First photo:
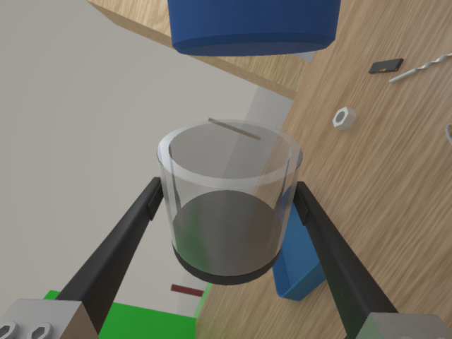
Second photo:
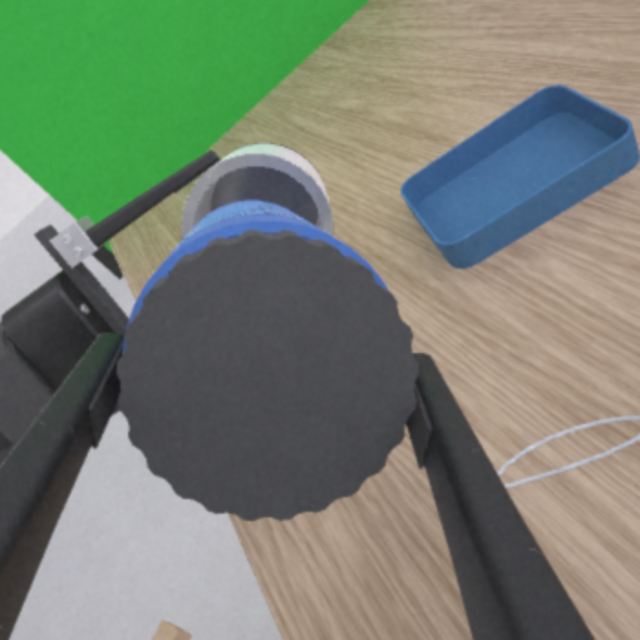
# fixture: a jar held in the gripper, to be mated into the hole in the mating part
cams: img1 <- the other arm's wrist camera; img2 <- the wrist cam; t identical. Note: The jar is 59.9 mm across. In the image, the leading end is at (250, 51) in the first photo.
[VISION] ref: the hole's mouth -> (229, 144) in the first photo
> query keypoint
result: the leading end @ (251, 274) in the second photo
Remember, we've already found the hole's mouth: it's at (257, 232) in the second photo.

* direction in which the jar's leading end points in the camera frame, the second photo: [-0.06, -0.22, 0.97]
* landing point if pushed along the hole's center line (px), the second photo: (259, 248)
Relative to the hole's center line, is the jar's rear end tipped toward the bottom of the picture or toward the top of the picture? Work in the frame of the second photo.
up
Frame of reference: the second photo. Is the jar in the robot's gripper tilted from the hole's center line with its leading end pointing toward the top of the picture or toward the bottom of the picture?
down
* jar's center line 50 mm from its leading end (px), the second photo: (255, 298)
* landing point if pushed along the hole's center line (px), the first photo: (243, 148)
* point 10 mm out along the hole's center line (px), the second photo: (255, 237)
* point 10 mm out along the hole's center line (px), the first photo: (230, 125)
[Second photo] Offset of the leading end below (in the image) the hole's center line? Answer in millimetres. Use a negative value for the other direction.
8
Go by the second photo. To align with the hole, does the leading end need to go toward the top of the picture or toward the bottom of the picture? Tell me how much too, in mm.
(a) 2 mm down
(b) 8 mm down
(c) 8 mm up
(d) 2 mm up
c
